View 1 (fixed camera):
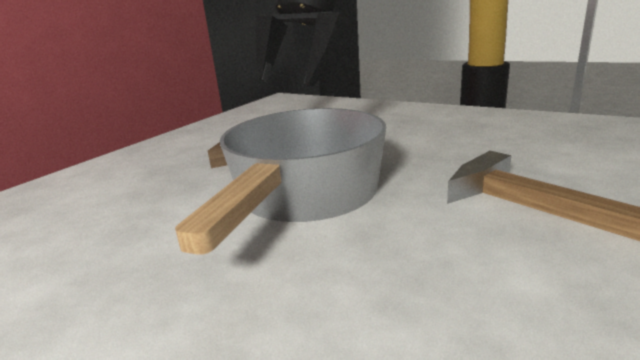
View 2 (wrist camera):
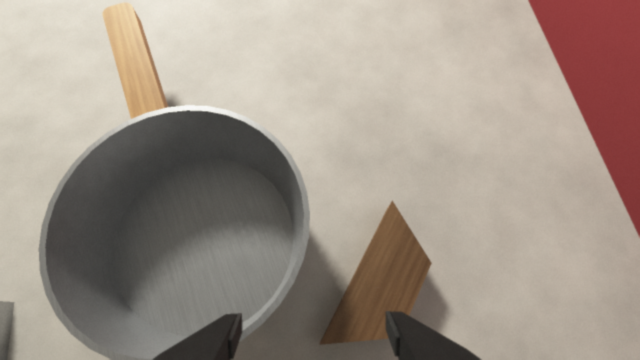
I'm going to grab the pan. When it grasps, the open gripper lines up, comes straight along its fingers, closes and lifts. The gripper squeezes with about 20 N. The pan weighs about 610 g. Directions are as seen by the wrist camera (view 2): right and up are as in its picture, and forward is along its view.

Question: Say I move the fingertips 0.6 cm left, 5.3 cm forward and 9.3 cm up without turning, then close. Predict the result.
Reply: The fingers miss it, and close on air.

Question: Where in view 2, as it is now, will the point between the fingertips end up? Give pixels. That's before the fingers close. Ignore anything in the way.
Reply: (305, 130)

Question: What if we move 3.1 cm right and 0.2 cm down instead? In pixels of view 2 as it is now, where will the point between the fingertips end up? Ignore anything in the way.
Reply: (382, 325)

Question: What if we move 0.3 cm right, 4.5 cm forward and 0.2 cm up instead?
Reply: (320, 286)

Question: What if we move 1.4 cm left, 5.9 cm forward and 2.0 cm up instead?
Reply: (292, 251)

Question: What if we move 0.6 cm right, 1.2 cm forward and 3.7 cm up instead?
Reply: (327, 235)

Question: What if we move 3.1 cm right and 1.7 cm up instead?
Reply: (381, 284)

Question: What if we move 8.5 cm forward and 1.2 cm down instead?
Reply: (315, 291)

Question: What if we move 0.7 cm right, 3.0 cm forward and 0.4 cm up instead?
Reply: (327, 291)
